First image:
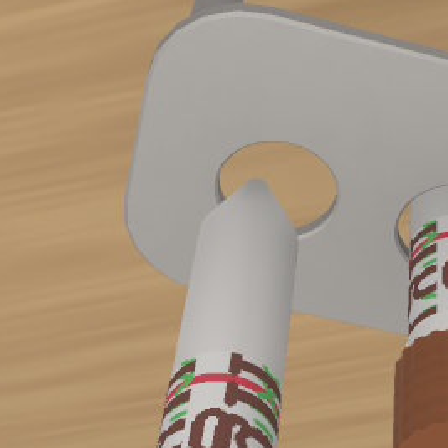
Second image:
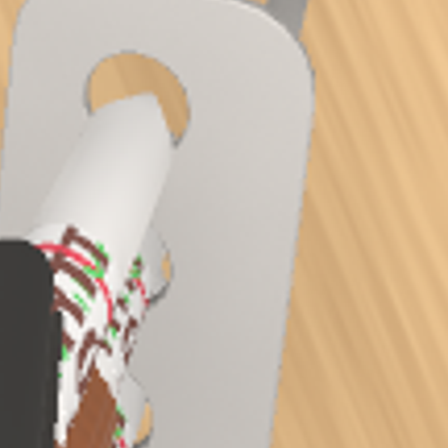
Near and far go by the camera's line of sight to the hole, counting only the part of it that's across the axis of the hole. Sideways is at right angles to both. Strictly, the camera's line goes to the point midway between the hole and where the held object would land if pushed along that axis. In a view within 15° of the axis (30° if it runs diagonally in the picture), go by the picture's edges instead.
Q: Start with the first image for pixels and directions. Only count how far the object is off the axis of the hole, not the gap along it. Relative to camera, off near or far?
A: Near
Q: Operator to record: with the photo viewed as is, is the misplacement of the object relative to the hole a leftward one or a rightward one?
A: Leftward
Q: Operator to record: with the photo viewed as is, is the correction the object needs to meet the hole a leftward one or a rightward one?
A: Rightward
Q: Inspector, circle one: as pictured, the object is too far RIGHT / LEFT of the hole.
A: Left
